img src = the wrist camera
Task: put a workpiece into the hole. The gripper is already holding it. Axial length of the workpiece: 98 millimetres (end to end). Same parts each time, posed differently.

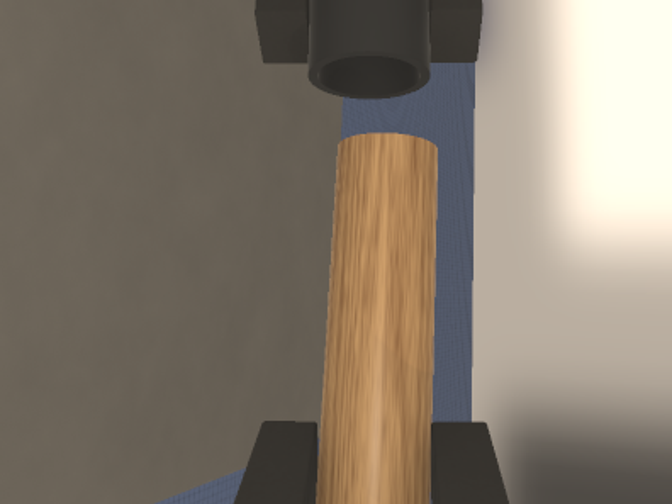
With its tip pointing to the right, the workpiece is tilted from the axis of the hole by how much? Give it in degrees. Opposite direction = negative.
+2.6
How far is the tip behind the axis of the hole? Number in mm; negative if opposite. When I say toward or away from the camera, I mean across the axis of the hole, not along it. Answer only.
+6.1
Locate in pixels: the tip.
[387, 149]
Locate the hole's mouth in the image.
[369, 77]
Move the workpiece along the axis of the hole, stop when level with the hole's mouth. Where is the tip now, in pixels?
[387, 89]
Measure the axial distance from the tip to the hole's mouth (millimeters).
12.2

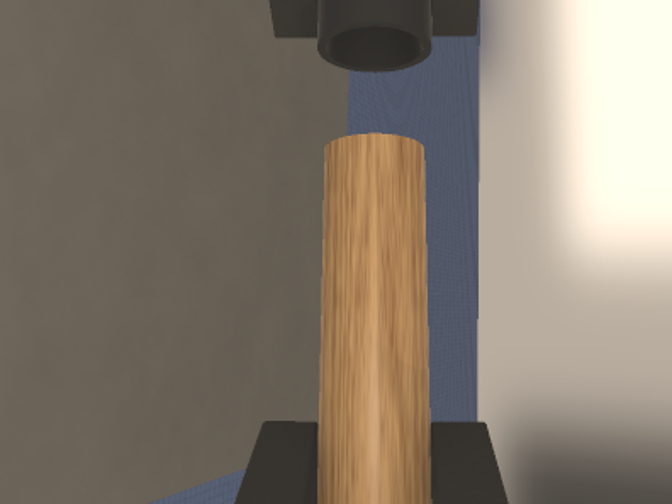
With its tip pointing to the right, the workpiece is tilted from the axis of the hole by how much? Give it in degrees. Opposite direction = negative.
0.0
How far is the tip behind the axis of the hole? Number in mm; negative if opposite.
0.0
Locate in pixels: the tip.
[374, 150]
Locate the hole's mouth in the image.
[374, 48]
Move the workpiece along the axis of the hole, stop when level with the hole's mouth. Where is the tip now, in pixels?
[374, 48]
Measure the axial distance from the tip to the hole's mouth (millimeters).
21.3

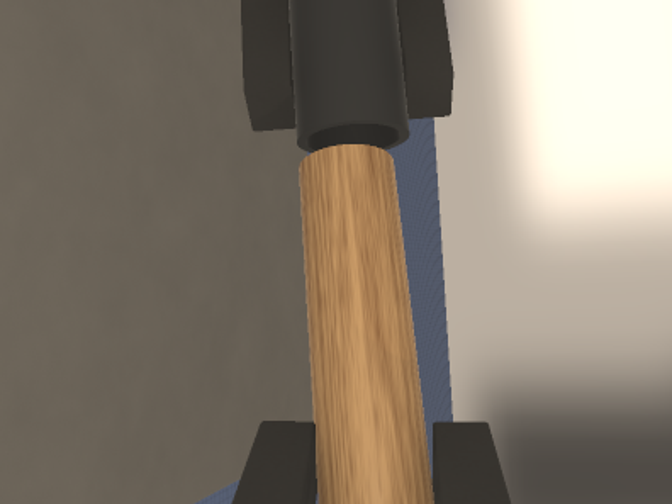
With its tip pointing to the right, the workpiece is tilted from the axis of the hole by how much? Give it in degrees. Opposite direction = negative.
-0.6
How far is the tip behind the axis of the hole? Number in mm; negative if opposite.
-0.2
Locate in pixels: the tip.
[346, 166]
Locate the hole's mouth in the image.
[353, 139]
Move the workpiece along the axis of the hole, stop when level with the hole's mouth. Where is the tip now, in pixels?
[344, 139]
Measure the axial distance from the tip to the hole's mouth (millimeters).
5.6

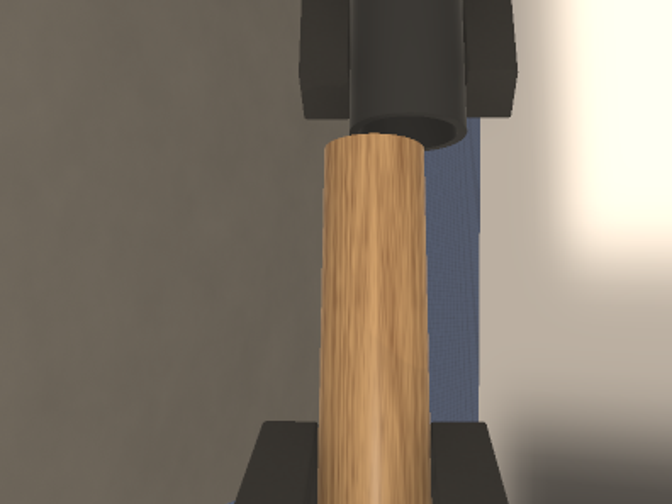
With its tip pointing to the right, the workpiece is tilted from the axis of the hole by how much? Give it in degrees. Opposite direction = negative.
0.0
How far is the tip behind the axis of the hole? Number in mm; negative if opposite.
-2.0
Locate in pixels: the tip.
[374, 150]
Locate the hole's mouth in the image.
[408, 133]
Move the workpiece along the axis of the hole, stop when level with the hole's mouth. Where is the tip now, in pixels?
[374, 130]
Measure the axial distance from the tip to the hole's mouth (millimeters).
4.0

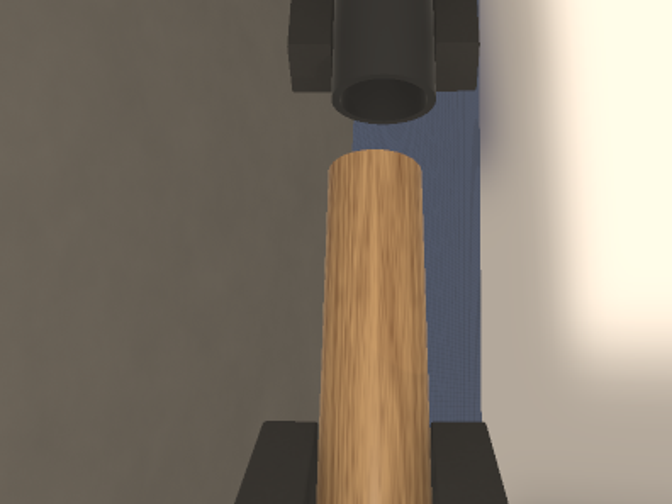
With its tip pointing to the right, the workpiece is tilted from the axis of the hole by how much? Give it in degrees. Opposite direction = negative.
-0.1
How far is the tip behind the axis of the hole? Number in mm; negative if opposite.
-4.1
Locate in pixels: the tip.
[375, 173]
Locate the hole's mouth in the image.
[383, 100]
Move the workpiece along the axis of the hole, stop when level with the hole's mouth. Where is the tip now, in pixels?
[375, 91]
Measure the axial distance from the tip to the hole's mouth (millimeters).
19.1

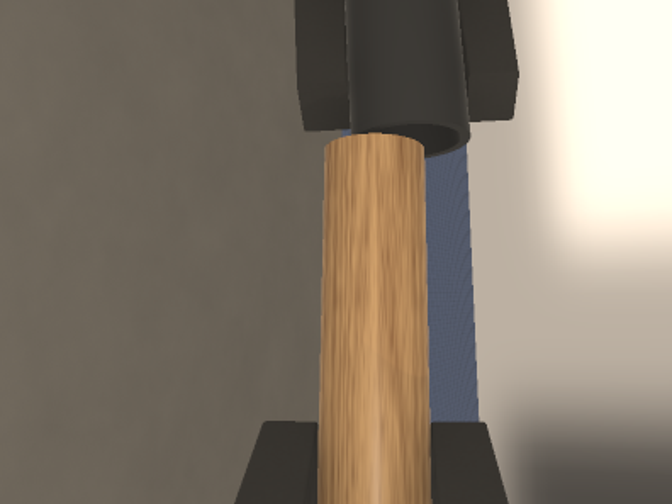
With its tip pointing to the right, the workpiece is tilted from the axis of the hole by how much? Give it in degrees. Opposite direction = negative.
+3.1
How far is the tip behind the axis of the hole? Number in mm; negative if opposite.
-0.5
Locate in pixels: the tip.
[374, 150]
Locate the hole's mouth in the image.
[410, 141]
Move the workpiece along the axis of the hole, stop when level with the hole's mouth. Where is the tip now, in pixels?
[374, 143]
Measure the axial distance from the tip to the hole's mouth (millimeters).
1.5

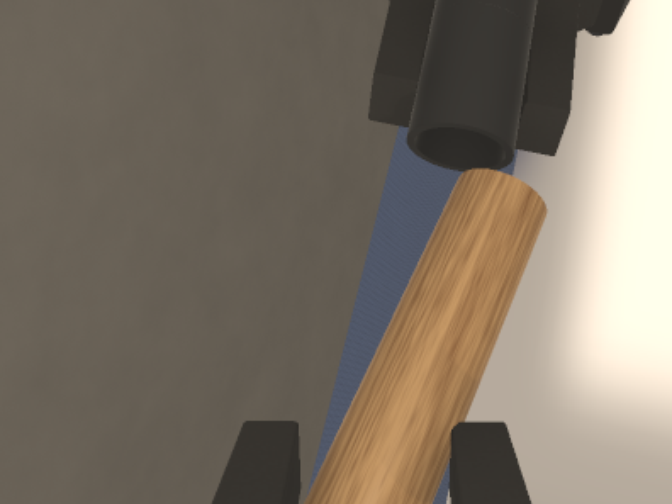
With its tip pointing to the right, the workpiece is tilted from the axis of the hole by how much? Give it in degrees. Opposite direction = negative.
+12.9
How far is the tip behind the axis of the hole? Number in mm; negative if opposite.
-2.7
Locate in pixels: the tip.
[501, 198]
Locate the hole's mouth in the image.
[459, 149]
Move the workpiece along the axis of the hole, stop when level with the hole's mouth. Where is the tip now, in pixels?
[508, 151]
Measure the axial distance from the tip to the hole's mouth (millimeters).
10.6

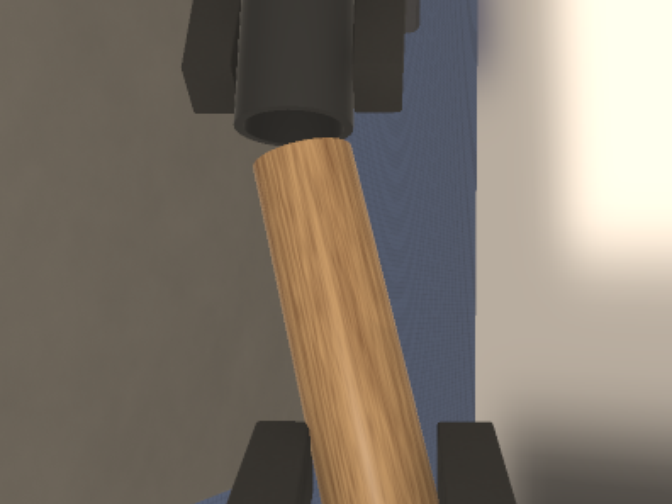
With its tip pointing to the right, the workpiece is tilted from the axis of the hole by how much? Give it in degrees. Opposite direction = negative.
-13.7
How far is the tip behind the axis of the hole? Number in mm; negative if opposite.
-0.4
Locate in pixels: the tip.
[302, 157]
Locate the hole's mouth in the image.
[293, 128]
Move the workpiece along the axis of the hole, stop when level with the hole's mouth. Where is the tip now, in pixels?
[303, 127]
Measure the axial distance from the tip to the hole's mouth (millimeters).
6.0
